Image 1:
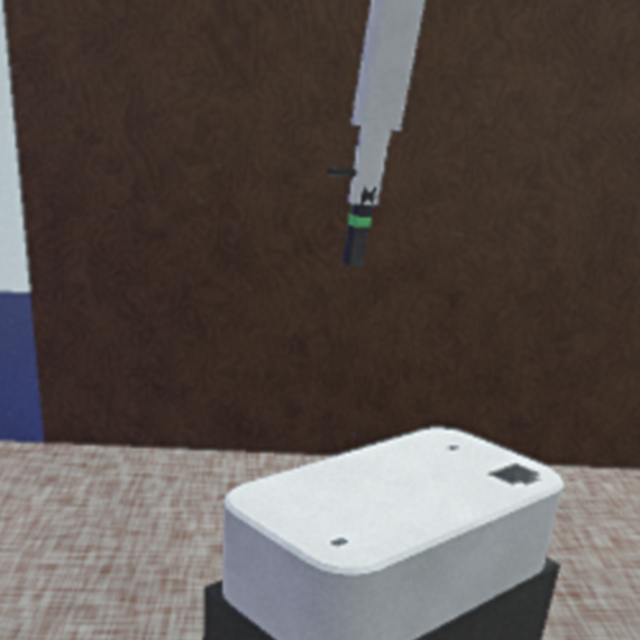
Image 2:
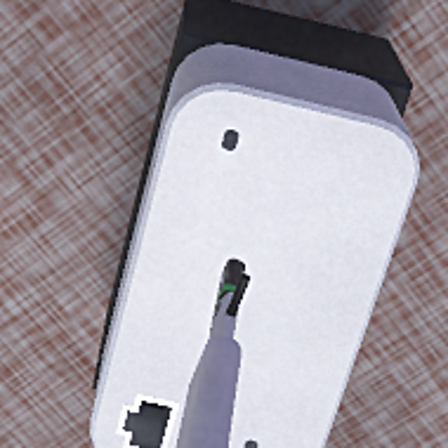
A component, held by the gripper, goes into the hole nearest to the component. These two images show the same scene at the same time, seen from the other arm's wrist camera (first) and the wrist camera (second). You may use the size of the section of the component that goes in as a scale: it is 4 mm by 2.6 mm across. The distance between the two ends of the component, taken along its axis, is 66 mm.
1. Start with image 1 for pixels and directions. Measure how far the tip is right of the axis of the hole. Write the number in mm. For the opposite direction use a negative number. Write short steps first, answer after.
Tip at (352, 264), hole at (339, 541)
Gap along the axis ≈ 62.2 mm
Pushed straight in, it lands at (326, 552)
Its miss has a component of 12.1 px left
Scale that way ≈ 4.44 px/mm
Offset = 12.1 / 4.44 = 2.7 mm
So: -2.7

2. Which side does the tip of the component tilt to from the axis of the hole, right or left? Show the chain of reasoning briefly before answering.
Tip at (352, 264)
30 mm back along its center line: (383, 83)
If it were straight, that would be at (368, 81)
The difference has a component of 15.3 px right
At about 5.96 px/mm, that's 15.3 / 5.96 = 2.6 mm
Its back end leans asin(2.6 / 30) = 5° that way, so its tip points left
So: Left

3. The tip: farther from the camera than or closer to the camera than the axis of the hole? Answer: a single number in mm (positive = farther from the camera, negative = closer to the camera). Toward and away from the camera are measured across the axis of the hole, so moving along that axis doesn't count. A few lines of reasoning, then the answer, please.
Image 1: tip at (352, 264), hole at (339, 541)
Image 2: tip at (233, 271), hole at (230, 140)
Let g be the gap along the axis, d the offset away from image 1's camera, and s the offset to the right in image 1
s ≈ -2.7 mm
In image 1 it looks 51.6 mm out along the axis: 0.87 g + 0.49 d = 51.6
In image 2 it looks 17.4 mm out along the axis: 0.37 g + 0.82 d + 0.45 s = 17.4
Solving: g = 62.4 mm, d = -5.4 mm
So: -5.4

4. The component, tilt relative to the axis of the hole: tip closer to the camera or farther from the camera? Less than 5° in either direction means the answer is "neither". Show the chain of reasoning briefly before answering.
If it were straight, the component would be seen about 80° from end-on
It's seen about 77° from end-on
Its back end leans 80 - 77 = 3° closer to the camera, so its tip points farther from the camera
So: neither
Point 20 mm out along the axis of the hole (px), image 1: (347, 461)
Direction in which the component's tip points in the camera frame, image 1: [-0.15, 0.85, 0.51]
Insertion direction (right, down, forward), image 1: [-0.07, 0.88, 0.46]
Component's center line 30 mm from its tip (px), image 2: (208, 406)
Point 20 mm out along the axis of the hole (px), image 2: (231, 182)
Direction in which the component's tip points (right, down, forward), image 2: [0.15, -0.34, 0.93]
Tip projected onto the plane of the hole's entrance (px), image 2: (229, 111)

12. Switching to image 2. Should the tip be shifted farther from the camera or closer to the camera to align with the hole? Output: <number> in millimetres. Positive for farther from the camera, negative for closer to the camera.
5.8

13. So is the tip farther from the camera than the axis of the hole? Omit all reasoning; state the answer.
No
